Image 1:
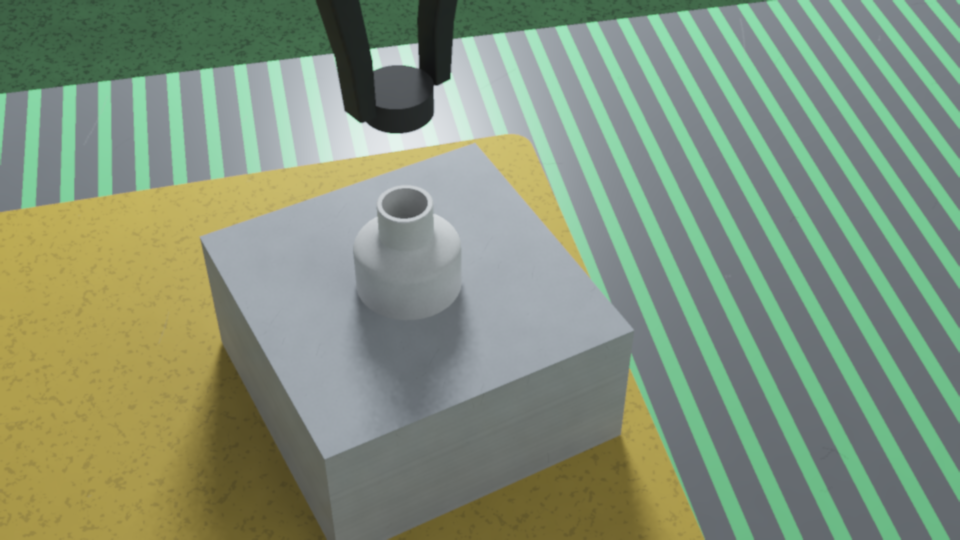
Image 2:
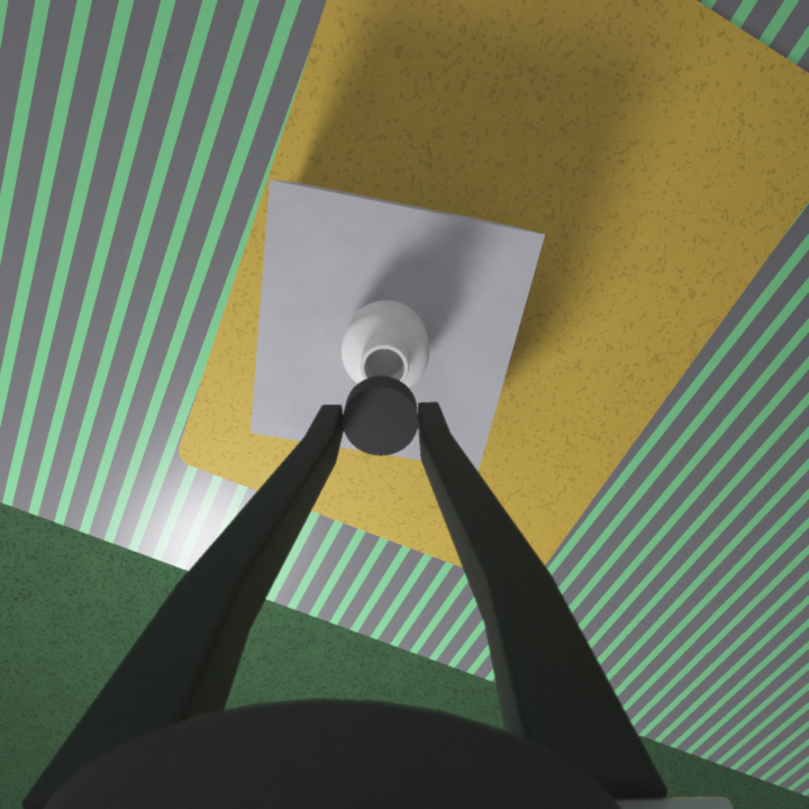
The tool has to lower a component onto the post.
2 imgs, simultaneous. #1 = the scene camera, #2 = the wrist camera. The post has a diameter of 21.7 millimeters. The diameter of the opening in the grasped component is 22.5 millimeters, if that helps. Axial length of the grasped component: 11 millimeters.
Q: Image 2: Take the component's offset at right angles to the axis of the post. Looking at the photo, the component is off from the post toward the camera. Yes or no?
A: No
